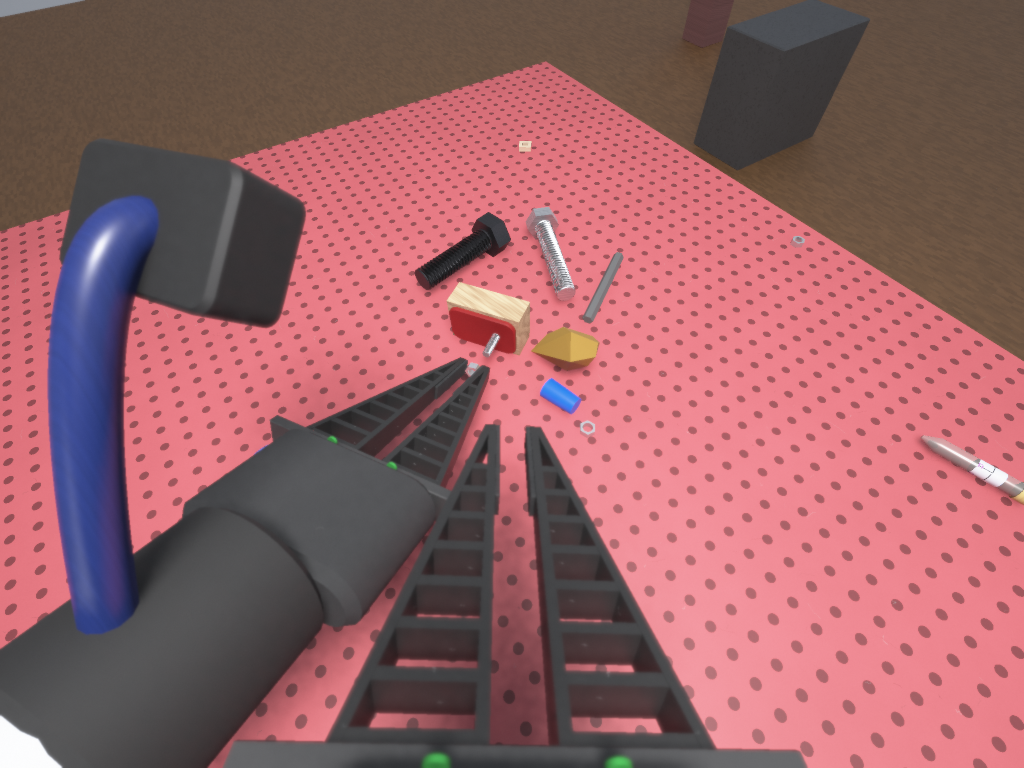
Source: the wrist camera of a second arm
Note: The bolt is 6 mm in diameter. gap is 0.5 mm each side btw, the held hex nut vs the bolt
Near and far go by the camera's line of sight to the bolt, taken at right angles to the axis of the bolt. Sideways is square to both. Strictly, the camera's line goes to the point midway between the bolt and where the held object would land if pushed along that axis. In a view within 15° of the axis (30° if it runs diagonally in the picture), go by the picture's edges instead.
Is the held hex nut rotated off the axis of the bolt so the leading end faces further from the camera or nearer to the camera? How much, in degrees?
further, 10.0°
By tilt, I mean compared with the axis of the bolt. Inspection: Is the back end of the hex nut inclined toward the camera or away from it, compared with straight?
The back end is inclined 10.0° toward the camera.
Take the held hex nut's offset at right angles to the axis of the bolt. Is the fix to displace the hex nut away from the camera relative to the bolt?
No
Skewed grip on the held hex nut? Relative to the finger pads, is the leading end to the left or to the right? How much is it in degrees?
Hard to tell from this view: somewhere between 37.0° left and 2.0° left. A closer look or another angle would help.
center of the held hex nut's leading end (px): [474, 367]
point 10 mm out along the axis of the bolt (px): [479, 365]
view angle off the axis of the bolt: 57.3°
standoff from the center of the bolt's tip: 12.2 mm
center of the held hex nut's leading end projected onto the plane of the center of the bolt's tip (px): [482, 354]
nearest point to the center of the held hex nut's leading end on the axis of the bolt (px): [478, 367]
